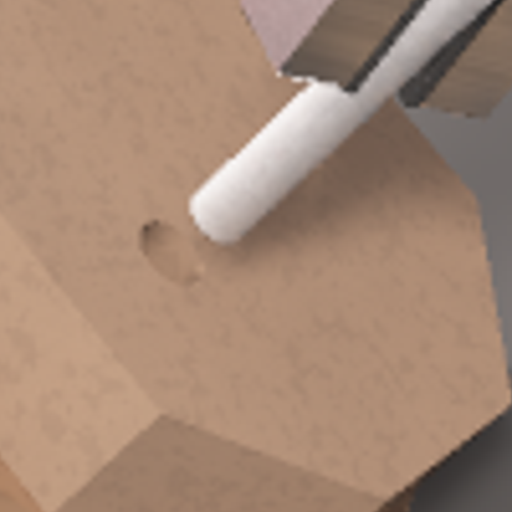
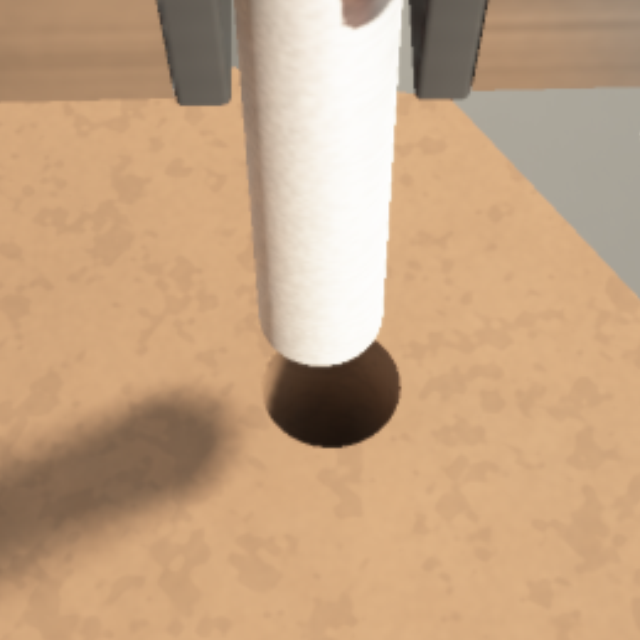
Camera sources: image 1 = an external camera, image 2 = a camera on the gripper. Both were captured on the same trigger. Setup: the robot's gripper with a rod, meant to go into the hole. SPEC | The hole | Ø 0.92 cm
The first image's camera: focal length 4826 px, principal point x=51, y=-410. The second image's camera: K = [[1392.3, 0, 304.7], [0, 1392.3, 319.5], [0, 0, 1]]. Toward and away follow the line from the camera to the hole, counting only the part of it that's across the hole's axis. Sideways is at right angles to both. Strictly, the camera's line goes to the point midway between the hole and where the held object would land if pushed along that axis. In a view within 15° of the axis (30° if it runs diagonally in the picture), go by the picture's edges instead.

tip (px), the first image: x=211, y=222
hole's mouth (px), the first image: x=170, y=253
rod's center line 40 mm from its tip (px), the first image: x=415, y=28
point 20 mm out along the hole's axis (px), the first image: x=269, y=158
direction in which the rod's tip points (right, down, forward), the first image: [-0.57, 0.63, 0.52]
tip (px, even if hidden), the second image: x=320, y=320
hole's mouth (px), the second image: x=330, y=385
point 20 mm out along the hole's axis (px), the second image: x=331, y=205
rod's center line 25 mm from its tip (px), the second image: x=318, y=38
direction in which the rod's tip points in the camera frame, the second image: [0.01, 0.53, 0.85]
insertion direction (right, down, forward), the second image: [0.02, 0.52, 0.85]
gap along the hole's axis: 7.4 mm
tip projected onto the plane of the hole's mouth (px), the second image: x=321, y=379
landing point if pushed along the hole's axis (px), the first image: x=175, y=257

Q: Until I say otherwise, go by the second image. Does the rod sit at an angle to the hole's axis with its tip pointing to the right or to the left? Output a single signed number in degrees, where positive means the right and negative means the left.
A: 0

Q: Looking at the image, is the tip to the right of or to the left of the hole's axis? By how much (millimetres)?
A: left, 0.6 mm

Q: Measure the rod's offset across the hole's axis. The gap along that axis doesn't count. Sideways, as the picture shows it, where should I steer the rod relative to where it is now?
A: Further right

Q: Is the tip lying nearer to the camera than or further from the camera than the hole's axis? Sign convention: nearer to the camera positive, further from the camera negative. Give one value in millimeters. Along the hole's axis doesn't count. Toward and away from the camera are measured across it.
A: -0.5

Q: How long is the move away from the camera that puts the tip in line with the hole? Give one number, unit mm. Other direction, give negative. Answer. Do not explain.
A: -0.5
